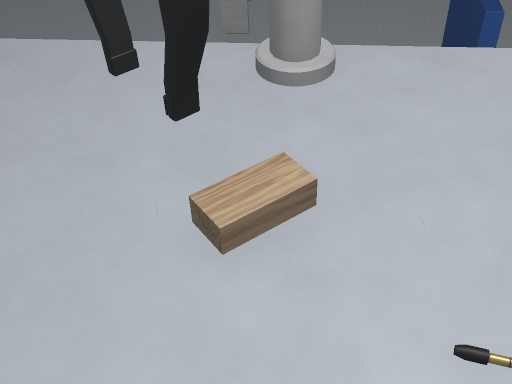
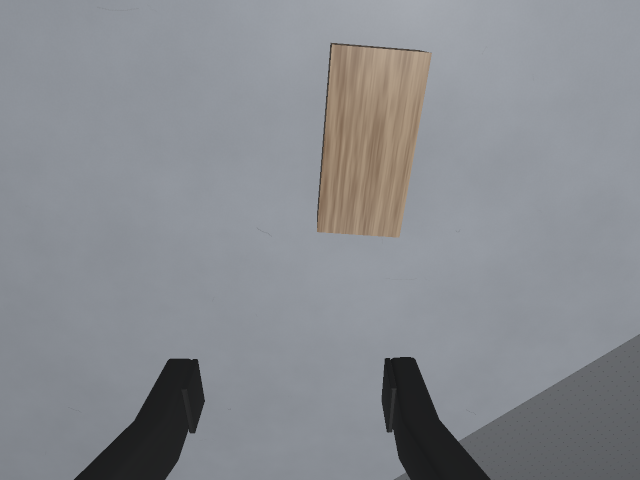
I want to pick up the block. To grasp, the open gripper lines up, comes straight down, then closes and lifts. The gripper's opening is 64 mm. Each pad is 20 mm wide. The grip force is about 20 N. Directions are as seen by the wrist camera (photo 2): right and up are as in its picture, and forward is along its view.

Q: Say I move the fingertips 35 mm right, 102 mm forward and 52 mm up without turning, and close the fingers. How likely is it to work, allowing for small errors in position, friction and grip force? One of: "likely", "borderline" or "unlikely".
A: borderline
